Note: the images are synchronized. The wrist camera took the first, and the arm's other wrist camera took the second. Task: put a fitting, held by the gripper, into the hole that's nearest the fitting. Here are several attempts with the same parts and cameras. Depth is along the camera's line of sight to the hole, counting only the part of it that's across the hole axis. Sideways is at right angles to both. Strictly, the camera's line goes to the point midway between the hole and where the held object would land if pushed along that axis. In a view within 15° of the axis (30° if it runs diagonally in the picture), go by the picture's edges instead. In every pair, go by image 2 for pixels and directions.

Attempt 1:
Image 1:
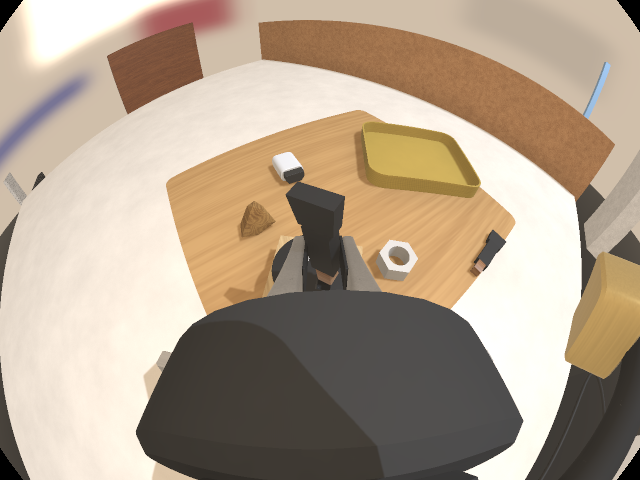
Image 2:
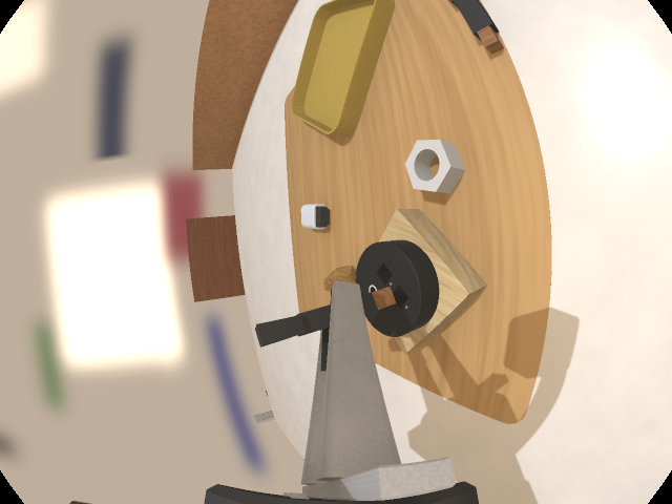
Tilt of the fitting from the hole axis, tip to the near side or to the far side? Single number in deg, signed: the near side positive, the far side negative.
6

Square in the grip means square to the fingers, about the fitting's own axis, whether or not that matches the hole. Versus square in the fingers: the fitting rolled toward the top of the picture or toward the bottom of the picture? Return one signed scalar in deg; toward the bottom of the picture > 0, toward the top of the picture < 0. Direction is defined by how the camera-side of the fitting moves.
31

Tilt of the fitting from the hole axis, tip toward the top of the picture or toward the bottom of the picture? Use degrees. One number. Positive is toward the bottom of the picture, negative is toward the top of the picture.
-3

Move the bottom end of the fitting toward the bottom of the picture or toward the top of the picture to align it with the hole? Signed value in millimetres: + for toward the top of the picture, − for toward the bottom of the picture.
-1.6

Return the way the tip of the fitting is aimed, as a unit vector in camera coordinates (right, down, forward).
[0.89, -0.19, 0.43]

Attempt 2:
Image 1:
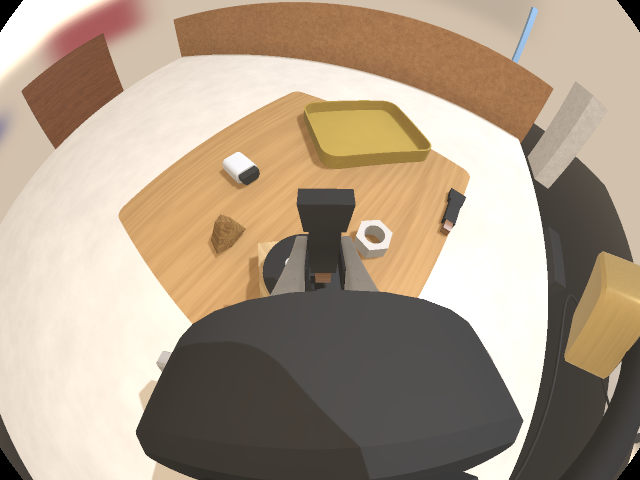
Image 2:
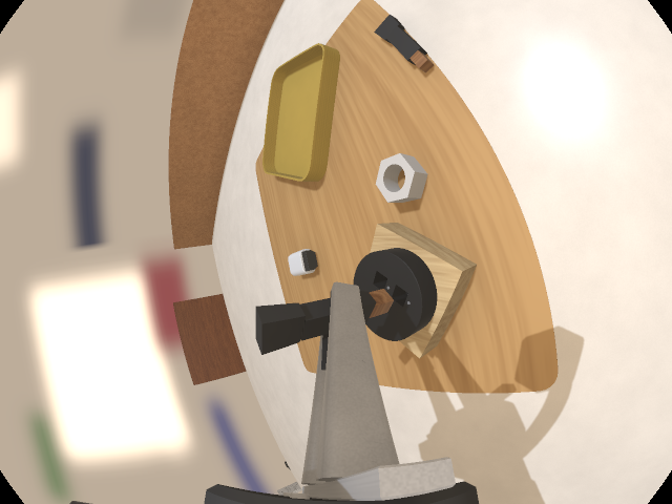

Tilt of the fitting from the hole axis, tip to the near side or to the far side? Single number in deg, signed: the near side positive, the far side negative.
5

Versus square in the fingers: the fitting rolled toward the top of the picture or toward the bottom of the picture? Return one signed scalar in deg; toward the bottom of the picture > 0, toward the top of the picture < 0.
0

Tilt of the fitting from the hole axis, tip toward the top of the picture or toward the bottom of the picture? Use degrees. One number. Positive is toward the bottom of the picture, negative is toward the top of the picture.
3

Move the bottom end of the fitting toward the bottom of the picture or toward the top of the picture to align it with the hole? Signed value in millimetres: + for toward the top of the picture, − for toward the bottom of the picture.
-0.3

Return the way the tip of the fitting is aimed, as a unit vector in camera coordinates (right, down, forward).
[0.86, -0.10, 0.51]

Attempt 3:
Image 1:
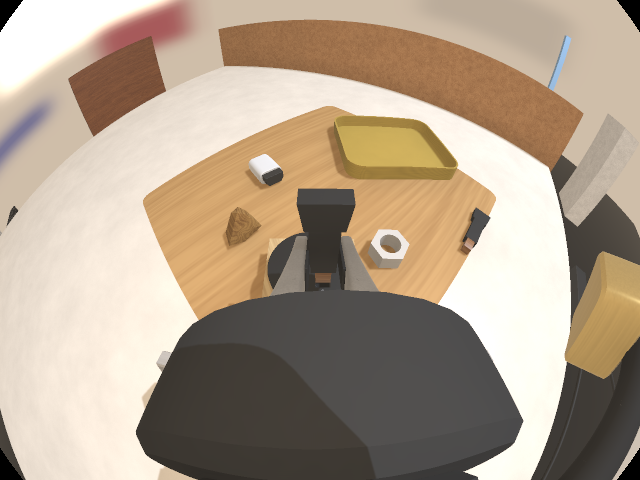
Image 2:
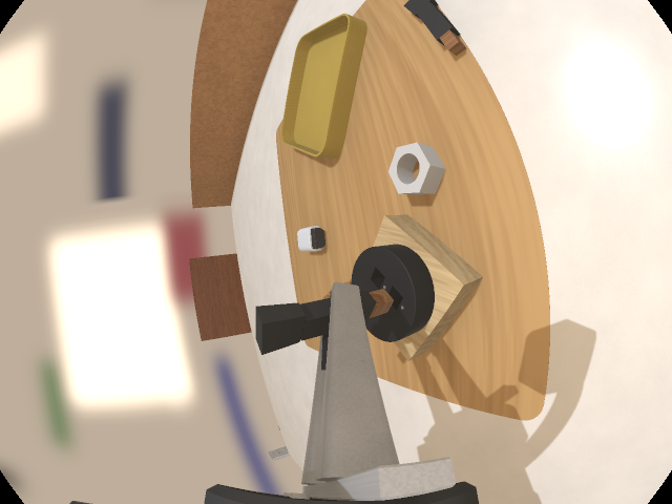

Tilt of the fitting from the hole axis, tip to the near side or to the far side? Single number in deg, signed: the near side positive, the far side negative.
0

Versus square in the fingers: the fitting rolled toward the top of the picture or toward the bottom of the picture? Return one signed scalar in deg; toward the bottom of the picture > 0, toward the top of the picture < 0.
0

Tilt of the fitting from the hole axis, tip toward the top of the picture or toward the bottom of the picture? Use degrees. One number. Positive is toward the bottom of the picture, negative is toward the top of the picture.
0

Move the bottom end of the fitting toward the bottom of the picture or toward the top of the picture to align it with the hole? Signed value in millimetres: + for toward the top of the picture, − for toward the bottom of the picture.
0.0

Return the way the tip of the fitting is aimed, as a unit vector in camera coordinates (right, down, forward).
[0.86, -0.10, 0.51]

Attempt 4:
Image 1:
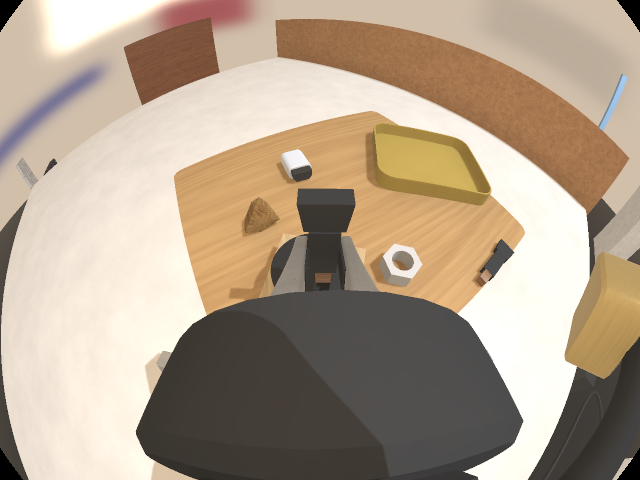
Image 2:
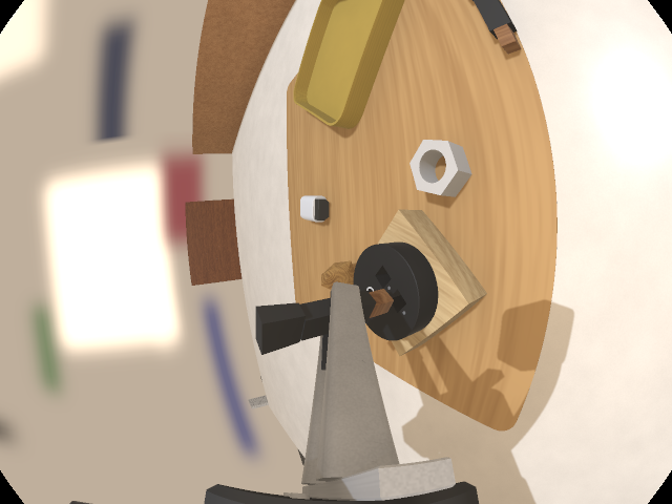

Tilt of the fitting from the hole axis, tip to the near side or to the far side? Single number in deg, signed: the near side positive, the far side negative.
0

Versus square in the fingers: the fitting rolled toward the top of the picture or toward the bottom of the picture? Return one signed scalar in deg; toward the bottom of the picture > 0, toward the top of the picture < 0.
0

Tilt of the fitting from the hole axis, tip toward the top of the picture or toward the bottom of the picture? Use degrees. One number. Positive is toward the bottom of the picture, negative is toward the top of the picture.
0

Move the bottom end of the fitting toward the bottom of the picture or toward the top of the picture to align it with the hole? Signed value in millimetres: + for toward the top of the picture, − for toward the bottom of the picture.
-2.4

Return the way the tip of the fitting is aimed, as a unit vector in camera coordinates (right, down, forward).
[0.86, -0.10, 0.51]

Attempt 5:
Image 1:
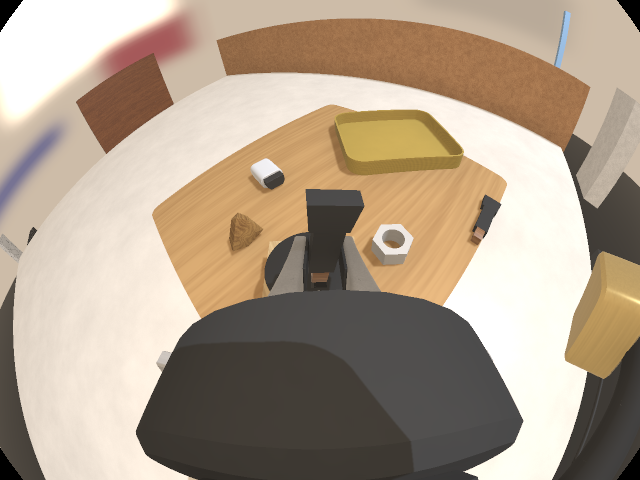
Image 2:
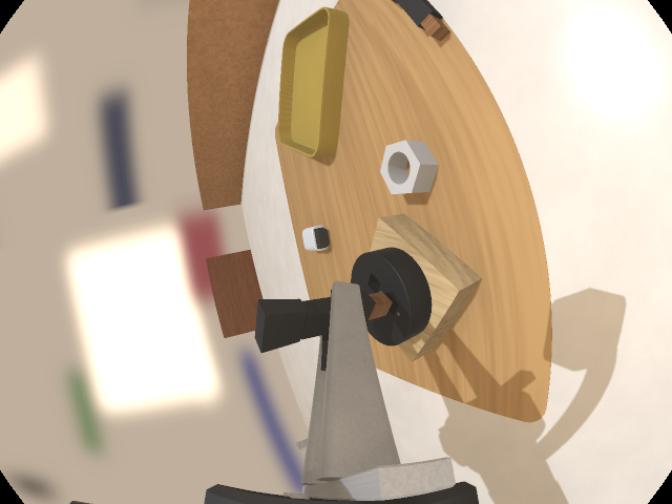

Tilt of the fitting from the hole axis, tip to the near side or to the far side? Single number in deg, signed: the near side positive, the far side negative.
-10

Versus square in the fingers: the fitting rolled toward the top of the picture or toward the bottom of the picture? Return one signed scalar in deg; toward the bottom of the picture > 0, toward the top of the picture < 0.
-5

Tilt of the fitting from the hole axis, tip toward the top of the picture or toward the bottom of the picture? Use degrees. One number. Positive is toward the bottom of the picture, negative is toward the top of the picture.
5

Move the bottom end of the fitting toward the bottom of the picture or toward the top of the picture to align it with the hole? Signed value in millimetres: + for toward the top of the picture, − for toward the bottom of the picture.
-1.6

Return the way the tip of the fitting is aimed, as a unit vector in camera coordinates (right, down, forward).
[0.83, -0.03, 0.56]
